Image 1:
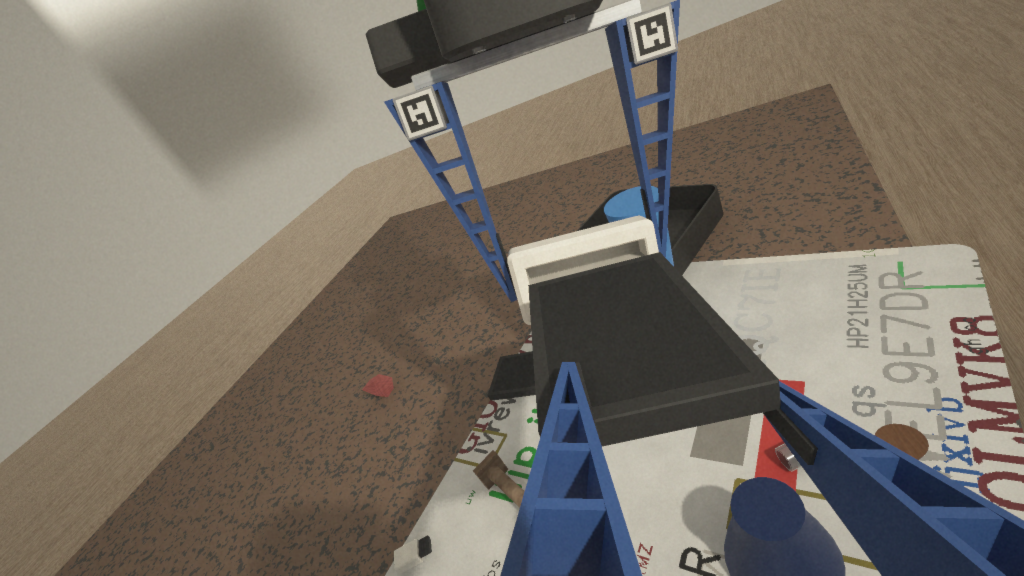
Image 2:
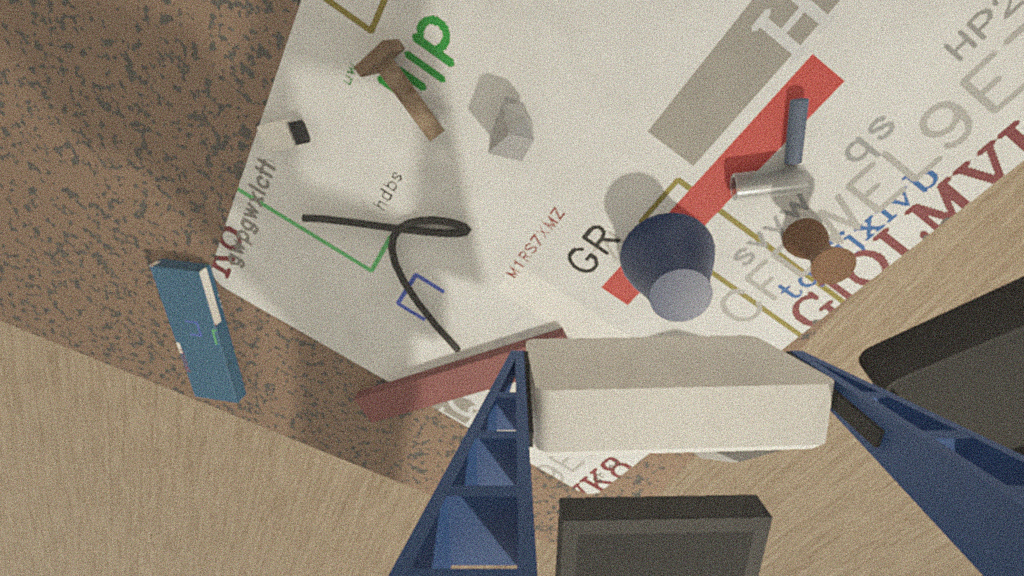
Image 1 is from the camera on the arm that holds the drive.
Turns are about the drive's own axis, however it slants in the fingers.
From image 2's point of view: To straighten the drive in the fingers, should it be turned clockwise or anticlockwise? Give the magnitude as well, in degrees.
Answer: anticlockwise, 16°
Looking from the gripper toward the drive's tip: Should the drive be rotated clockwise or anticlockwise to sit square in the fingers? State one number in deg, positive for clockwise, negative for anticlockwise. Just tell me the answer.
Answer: 16
